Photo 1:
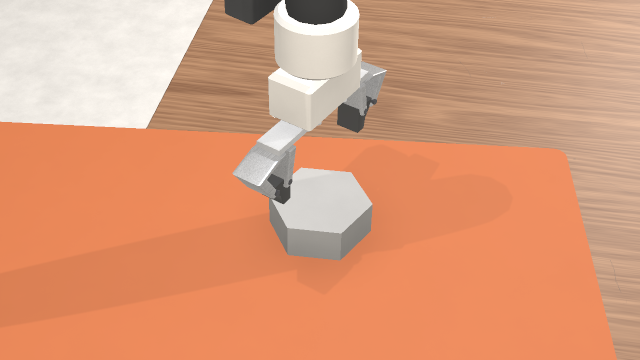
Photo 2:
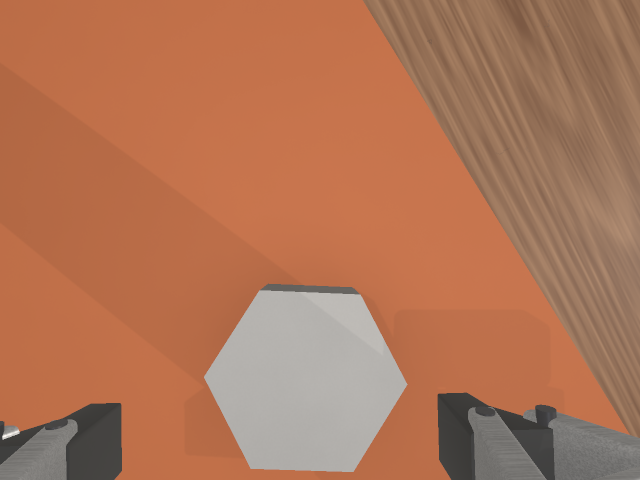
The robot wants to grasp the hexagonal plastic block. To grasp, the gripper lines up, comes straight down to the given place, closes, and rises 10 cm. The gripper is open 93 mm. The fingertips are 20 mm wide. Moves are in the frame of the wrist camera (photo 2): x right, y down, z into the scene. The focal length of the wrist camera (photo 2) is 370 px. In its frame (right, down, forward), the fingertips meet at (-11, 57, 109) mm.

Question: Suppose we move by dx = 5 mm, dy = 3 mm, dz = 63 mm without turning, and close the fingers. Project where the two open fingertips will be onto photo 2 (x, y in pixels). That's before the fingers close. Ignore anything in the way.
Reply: (205, 371) and (406, 365)

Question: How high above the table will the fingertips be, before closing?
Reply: 14 mm

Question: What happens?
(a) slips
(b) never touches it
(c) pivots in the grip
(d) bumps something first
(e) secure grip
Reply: e

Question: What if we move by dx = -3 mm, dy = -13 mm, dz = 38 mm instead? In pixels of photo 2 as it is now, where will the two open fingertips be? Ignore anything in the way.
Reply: (166, 353) and (400, 347)

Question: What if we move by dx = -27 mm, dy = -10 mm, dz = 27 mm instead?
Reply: (88, 370) and (343, 363)

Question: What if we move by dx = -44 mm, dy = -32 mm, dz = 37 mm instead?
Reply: (60, 304) and (297, 299)
